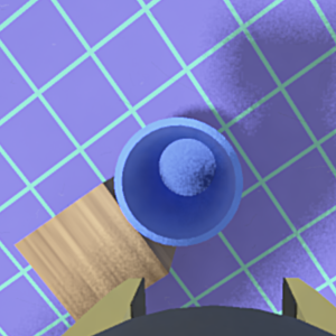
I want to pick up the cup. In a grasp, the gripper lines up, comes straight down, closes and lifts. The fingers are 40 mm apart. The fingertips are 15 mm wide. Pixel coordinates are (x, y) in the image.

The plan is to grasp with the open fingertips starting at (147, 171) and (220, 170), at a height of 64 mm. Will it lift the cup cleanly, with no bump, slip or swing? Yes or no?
No
